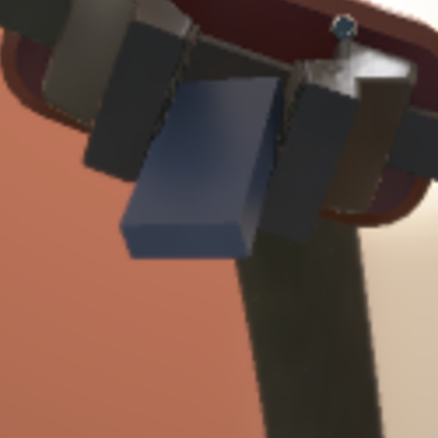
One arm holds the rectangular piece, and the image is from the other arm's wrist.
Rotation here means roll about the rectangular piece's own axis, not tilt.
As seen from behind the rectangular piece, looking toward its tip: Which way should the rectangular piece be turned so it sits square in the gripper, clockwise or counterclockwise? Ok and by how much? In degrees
Counterclockwise, 28.9°
